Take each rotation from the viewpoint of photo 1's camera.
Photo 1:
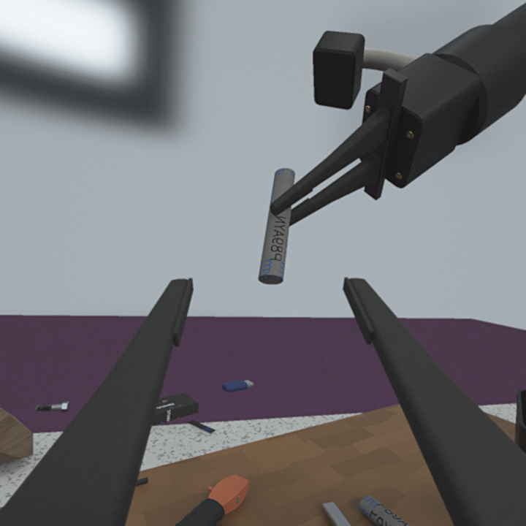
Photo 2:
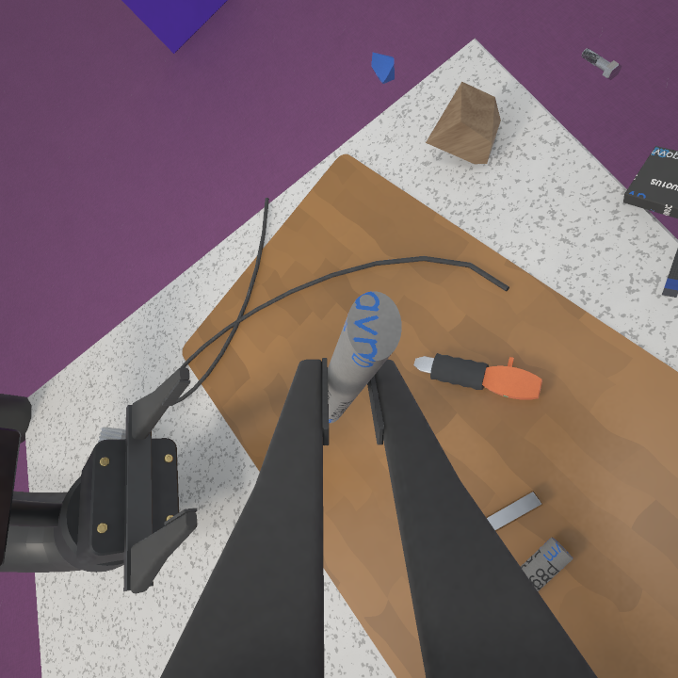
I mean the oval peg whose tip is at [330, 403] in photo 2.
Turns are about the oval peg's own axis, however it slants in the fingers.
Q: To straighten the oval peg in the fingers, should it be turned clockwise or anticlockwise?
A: Clockwise
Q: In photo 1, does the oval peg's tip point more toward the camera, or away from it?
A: Toward
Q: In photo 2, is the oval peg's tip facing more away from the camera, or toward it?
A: Away
